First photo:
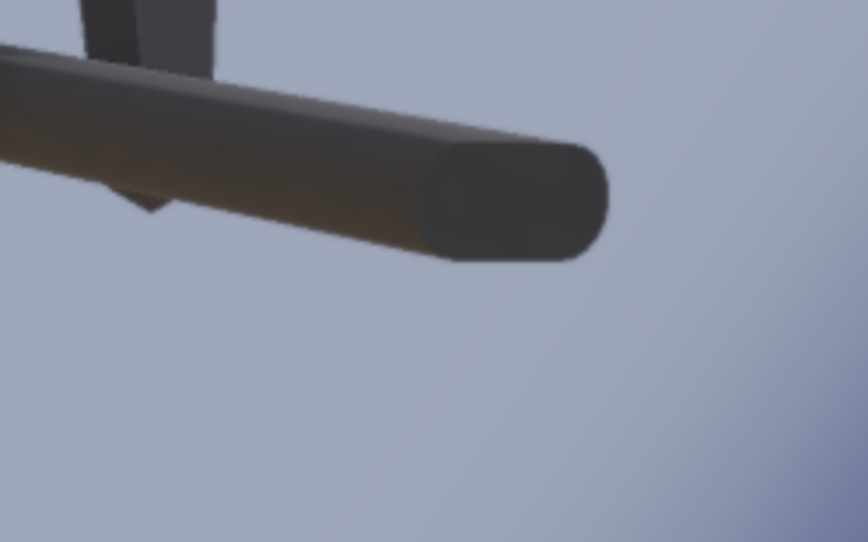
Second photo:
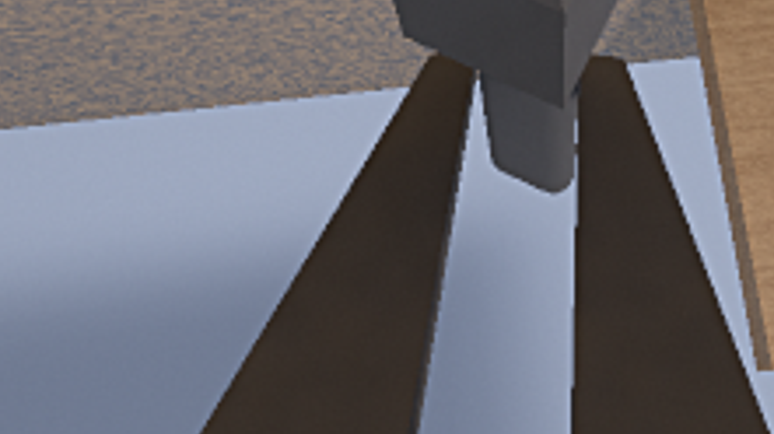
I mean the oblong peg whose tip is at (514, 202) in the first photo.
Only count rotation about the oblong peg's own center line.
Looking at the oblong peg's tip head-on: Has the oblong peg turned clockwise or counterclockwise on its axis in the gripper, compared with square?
counterclockwise

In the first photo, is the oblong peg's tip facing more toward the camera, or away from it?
toward
